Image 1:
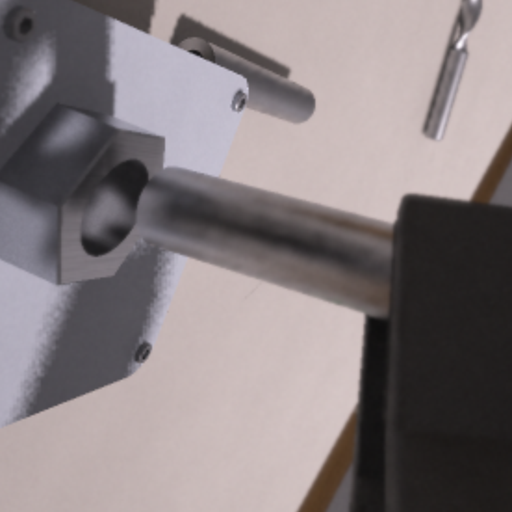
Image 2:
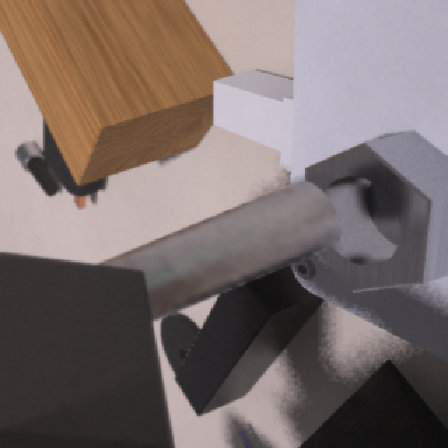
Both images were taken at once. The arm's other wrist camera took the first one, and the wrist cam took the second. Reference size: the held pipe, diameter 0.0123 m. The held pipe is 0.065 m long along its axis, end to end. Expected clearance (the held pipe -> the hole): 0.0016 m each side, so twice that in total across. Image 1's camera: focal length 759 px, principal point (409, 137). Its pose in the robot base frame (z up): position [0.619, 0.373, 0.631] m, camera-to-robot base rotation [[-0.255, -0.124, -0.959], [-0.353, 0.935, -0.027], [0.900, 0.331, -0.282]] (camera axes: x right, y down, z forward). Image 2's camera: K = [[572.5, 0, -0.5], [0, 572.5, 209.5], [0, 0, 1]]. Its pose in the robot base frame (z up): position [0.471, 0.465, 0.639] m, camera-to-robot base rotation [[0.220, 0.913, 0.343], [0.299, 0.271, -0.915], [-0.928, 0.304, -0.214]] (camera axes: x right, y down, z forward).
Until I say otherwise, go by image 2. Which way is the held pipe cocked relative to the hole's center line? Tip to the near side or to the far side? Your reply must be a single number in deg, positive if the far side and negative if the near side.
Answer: -12
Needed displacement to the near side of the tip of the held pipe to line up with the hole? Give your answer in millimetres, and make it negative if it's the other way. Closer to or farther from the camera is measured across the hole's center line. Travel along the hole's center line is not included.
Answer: 1.4
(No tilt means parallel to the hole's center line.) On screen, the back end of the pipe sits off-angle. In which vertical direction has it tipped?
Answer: Down
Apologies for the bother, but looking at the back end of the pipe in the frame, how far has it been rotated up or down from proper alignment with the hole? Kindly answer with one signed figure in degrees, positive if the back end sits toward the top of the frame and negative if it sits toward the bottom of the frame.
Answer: -7°
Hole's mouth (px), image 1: (116, 207)
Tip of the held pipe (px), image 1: (166, 206)
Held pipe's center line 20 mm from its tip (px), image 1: (276, 238)
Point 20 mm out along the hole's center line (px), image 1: (232, 257)
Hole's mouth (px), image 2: (357, 221)
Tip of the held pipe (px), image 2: (313, 214)
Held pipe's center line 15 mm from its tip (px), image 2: (234, 247)
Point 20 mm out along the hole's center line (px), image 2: (258, 249)
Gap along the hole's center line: 6.4 mm
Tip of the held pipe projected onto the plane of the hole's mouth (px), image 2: (344, 205)
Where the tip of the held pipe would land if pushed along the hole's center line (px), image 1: (130, 191)
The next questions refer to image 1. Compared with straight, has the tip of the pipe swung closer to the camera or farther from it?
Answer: farther
